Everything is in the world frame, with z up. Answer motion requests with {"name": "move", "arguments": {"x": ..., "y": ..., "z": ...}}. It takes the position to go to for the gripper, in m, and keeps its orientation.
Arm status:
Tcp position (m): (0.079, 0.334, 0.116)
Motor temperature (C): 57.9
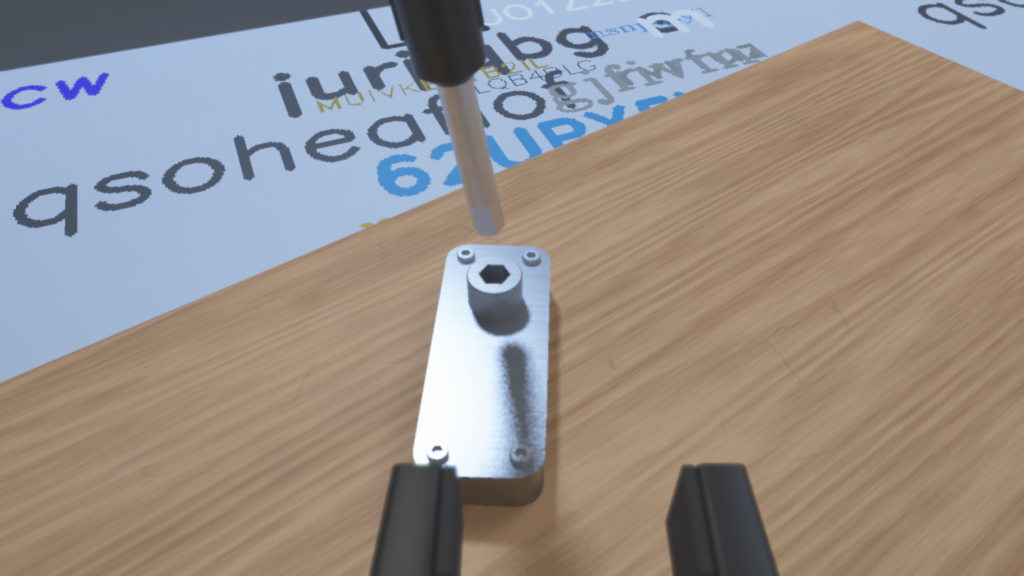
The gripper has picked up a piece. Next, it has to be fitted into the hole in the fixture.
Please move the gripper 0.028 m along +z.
{"name": "move", "arguments": {"x": 0.079, "y": 0.334, "z": 0.144}}
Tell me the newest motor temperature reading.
57.9 C
